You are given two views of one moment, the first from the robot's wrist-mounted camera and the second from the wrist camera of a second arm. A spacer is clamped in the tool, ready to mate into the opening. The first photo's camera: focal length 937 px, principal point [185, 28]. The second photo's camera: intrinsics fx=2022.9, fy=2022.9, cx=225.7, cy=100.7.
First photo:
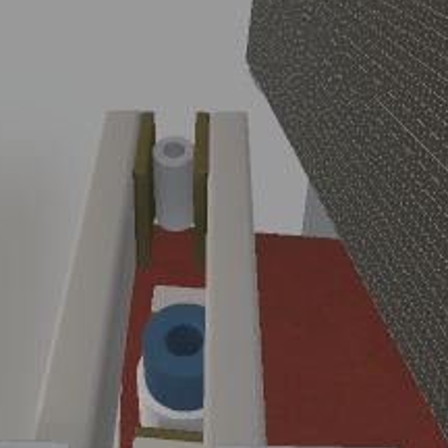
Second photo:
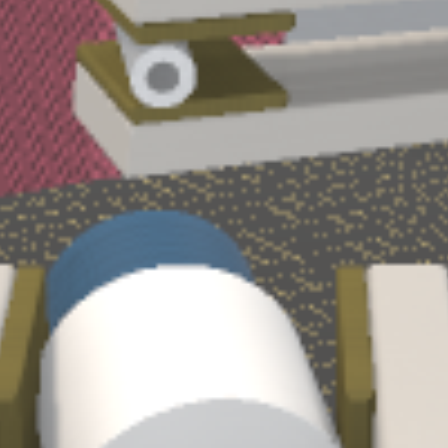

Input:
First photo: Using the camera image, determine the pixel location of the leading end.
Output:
[176, 215]

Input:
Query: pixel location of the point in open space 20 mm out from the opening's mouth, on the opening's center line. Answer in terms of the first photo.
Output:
[182, 271]

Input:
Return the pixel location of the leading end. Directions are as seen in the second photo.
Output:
[163, 77]

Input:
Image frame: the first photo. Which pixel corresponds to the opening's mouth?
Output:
[184, 338]

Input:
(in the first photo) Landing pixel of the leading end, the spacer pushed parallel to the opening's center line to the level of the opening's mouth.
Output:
[181, 373]

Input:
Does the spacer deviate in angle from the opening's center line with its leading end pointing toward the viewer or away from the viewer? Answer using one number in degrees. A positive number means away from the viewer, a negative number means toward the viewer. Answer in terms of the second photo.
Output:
0

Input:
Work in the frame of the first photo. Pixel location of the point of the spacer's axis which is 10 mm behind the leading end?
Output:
[174, 171]

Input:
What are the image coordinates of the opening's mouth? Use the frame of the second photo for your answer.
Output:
[148, 305]

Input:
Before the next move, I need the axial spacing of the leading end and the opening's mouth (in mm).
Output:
43

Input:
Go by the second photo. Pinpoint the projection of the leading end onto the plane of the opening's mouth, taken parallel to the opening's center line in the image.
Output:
[244, 298]

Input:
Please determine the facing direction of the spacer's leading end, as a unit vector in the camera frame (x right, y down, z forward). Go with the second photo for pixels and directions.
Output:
[0.16, 0.41, -0.90]

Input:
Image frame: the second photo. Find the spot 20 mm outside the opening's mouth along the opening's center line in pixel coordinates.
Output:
[115, 189]
